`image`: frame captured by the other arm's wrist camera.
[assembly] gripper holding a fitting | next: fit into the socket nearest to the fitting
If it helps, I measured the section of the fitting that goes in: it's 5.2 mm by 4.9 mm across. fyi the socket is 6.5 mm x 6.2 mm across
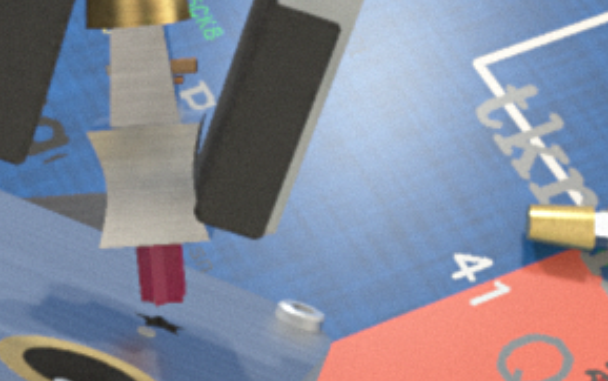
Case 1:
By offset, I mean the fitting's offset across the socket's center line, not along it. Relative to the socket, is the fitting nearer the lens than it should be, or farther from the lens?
Nearer
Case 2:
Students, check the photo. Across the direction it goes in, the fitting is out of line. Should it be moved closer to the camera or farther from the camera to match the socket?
Farther
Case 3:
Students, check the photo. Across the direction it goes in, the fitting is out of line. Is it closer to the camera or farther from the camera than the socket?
Closer
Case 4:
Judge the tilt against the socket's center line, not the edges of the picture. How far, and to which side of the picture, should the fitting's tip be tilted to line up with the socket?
24.4° to the left
